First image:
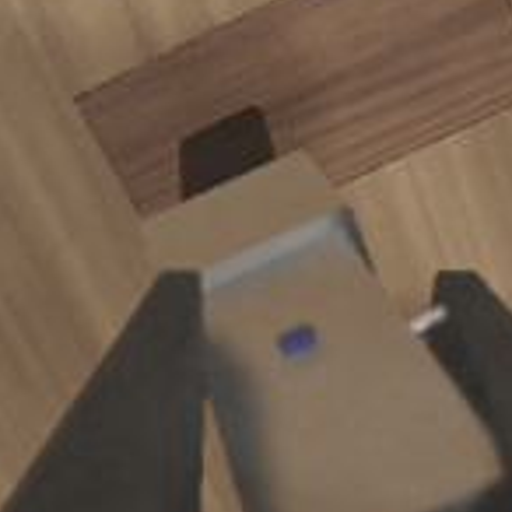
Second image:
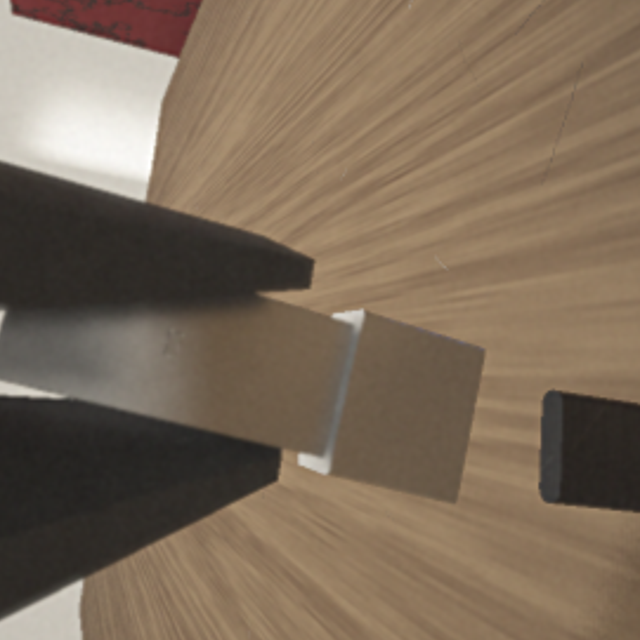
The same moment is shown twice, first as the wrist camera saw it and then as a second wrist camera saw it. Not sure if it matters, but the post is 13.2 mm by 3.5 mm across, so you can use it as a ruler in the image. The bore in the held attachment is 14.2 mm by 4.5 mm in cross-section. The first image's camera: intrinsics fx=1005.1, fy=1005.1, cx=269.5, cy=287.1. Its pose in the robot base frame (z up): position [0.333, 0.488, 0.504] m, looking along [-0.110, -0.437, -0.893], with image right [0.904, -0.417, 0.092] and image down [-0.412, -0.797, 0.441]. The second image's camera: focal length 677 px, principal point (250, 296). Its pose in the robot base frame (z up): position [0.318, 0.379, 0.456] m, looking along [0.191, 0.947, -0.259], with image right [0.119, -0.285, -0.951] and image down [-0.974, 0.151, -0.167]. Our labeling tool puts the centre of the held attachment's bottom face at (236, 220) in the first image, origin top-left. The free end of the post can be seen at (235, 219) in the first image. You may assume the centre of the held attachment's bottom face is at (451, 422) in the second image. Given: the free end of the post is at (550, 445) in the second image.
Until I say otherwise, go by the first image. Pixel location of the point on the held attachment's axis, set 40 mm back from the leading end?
(346, 441)
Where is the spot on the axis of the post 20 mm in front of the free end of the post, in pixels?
(248, 299)
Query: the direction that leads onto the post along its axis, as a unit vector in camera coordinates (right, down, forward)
[-0.09, -0.44, 0.89]
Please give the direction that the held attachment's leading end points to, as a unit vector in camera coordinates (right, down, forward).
[-0.21, -0.42, 0.88]
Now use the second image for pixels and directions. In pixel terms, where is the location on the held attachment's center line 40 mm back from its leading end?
(125, 333)
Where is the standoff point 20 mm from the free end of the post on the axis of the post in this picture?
(397, 425)
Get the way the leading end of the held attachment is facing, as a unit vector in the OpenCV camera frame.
[0.92, 0.28, 0.27]
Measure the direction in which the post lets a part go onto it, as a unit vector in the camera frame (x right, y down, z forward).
[0.95, 0.17, 0.26]
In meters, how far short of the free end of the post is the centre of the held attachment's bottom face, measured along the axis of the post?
0.0107 m
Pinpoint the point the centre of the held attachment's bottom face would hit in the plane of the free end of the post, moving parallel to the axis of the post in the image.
(527, 432)
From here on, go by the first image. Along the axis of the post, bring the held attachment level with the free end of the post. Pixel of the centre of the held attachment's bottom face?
(230, 183)
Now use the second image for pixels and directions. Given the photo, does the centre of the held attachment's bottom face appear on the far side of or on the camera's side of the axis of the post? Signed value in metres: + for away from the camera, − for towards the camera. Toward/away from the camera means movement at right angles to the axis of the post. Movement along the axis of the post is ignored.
0.0042
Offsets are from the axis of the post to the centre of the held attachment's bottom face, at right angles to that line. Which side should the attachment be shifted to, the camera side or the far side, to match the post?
The camera side, 4.2 mm.
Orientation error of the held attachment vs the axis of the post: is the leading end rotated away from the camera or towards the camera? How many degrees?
Away, 2°
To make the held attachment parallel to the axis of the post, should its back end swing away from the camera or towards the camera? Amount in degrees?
Away, 2°
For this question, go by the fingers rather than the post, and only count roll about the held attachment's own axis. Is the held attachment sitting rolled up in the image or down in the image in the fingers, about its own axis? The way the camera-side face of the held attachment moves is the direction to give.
Up
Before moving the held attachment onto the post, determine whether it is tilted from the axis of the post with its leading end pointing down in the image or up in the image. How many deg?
Down, 7°
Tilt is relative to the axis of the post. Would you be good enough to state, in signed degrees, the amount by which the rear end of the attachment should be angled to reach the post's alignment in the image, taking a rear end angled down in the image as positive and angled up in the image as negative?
+7°
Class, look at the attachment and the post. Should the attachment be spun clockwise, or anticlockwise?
anticlockwise
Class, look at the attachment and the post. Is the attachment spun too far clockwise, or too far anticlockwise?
clockwise
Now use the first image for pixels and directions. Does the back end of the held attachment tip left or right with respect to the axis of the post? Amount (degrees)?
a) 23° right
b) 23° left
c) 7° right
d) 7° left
c
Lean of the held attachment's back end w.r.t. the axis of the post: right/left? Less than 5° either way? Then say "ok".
Right
